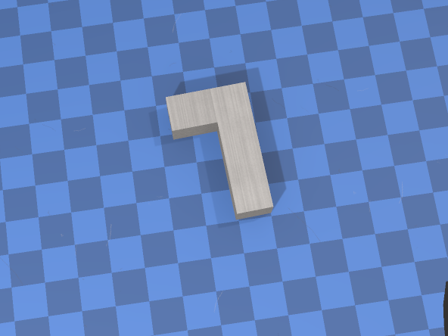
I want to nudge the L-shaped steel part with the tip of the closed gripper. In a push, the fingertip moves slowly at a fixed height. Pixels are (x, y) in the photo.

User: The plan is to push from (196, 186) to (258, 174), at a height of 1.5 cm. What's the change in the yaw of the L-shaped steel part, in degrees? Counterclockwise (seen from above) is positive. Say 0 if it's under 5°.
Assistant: 27
